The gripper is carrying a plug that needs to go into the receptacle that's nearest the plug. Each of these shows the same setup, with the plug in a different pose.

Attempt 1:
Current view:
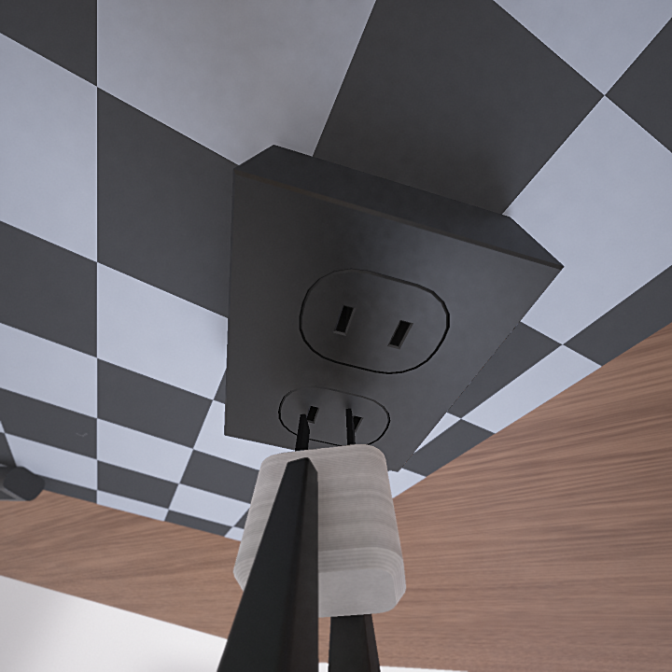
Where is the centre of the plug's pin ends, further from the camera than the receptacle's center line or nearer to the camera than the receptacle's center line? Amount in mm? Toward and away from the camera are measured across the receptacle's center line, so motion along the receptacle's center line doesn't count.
2.0 mm nearer

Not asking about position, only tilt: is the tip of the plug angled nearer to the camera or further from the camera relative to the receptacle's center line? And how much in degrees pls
12° further

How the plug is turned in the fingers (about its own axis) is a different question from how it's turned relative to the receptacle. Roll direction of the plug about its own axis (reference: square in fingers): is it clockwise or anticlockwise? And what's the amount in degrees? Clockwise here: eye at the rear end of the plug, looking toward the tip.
12° clockwise

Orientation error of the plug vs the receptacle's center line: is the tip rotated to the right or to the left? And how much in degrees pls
4° left

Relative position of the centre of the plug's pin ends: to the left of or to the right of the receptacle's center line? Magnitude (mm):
1.7 mm left

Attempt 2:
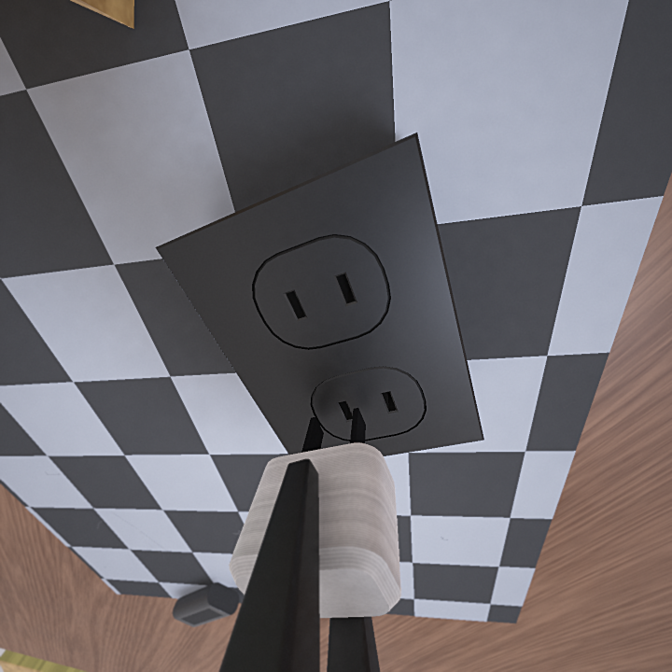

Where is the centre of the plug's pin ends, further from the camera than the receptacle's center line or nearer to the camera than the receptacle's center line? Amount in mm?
3.4 mm further

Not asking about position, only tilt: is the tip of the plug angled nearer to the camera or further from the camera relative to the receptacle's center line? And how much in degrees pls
2° further

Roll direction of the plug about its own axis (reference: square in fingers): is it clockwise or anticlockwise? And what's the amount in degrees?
0°

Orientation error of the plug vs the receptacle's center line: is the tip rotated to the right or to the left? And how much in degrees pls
1° right

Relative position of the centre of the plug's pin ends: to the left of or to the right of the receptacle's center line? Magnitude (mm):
7.8 mm left
